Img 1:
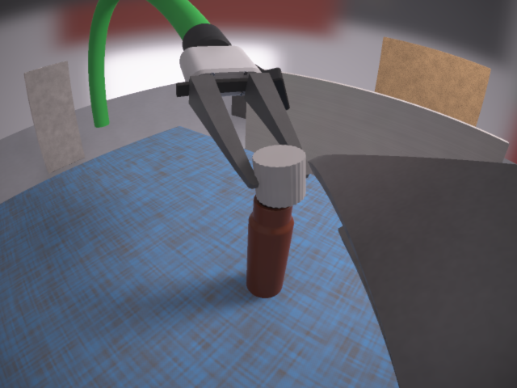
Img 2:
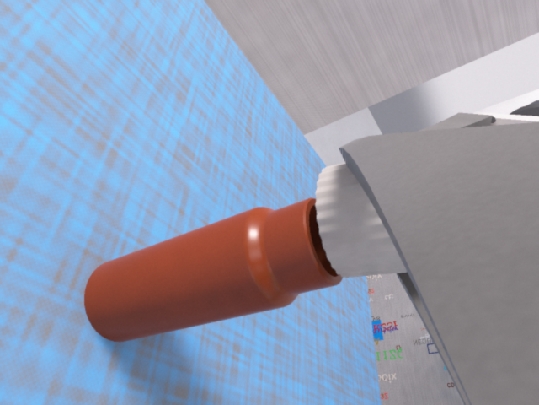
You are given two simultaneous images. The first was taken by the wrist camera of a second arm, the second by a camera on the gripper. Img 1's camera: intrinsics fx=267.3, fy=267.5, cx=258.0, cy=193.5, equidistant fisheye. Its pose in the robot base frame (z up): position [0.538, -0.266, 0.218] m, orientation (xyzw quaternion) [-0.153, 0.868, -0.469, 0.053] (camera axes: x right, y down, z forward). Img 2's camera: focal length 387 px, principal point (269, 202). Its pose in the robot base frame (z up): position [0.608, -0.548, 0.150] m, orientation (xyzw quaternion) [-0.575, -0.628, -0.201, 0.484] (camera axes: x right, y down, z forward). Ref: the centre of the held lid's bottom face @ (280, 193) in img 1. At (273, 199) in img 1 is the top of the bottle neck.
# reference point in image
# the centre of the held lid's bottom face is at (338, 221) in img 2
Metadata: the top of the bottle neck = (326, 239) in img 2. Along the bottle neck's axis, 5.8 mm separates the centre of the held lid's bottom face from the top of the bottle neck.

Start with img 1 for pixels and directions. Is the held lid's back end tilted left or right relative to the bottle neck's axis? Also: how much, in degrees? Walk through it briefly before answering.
Leading end at (280, 193)
30 mm back along its center line: (279, 156)
If it were straight, that would be at (284, 156)
The difference has a component of 5.8 px left
At about 1.46 px/mm, that's 5.8 / 1.46 = 4.0 mm
Its back end leans asin(4.0 / 30) = 8° that way, so its leading end points right
Answer: 8° left
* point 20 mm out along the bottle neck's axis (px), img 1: (275, 176)
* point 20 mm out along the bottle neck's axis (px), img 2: (384, 223)
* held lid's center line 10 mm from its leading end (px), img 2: (367, 216)
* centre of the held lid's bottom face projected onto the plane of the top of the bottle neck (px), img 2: (322, 226)
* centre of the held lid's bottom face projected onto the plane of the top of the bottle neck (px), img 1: (279, 199)
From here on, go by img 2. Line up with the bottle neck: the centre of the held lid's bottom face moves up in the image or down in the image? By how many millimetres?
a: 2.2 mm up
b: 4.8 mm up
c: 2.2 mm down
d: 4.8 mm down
d
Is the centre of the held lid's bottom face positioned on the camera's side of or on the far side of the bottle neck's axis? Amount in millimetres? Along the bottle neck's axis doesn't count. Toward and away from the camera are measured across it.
0.5 mm to the far side
